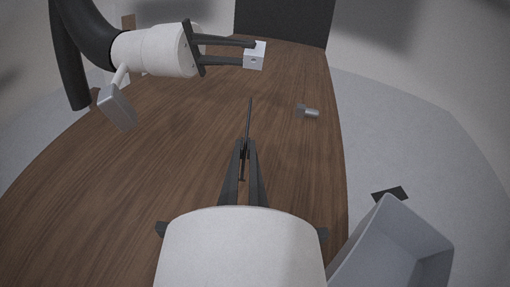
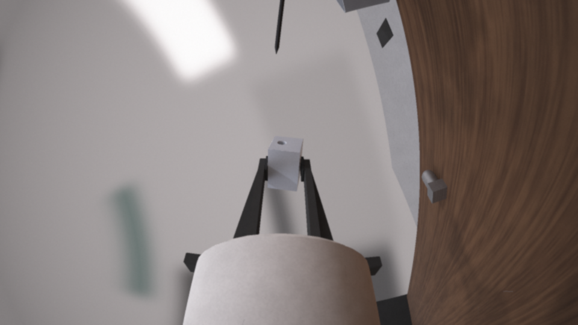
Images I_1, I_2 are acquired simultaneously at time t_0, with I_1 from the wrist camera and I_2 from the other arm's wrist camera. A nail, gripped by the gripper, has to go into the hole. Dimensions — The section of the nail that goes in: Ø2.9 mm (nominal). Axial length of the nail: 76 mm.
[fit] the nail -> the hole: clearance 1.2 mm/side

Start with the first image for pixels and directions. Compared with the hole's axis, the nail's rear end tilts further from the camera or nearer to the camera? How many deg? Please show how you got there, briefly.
Tip at [251, 97]
50 mm back along its center line: [245, 149]
If it were straight, that would be at [242, 147]
The difference has a component of 1.4 px further from the camera
At about 0.51 px/mm, that's 1.4 / 0.51 = 2.7 mm
Its rear end leans asin(2.7 / 50) = 3° that way, so its tip points nearer to the camera
Answer: 3° further

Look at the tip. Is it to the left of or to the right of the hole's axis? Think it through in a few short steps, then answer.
Tip at [251, 97], hole at [253, 60]
Gap along the axis ≈ 57.7 mm
Pushed straight in, it lands at [258, 56]
Its miss has a component of 3.9 px to the right
Scale that way ≈ 0.92 px/mm
Offset = 3.9 / 0.92 = 4.2 mm
Answer: Right

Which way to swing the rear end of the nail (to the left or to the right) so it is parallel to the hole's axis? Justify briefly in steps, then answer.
Tip at [251, 97]
50 mm back along its center line: [245, 149]
If it were straight, that would be at [242, 147]
The difference has a component of 2.4 px to the right
At about 1.28 px/mm, that's 2.4 / 1.28 = 1.9 mm
Its rear end leans asin(1.9 / 50) = 2° that way, so its tip points to the left
Answer: Left

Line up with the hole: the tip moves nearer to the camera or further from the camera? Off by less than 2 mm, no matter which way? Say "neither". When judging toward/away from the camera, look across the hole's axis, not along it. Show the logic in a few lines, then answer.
The first image: tip at [251, 97], hole at [253, 60]
The second image: tip at [276, 54], hole at [281, 142]
Let g be the gap along the axis, d the offset away from the first image's camera, and s the offset to the right in the first image
s ≈ 4.2 mm
In the first image it looks 32.7 mm out along the axis: 0.66 g + 0.75 d - 0.01 s = 32.7
In the second image it looks 54.8 mm out along the axis: 0.91 g - 0.08 d + 0.41 s = 54.8
Solving: g = 57.7 mm, d = -7.1 mm
Answer: Further
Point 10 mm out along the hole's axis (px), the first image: [252, 66]
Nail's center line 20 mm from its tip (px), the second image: [279, 22]
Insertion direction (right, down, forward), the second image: [-0.05, 0.87, 0.49]
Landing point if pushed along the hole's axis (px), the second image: [273, 139]

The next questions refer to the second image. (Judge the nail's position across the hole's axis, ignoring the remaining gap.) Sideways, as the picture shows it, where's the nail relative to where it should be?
Too far left
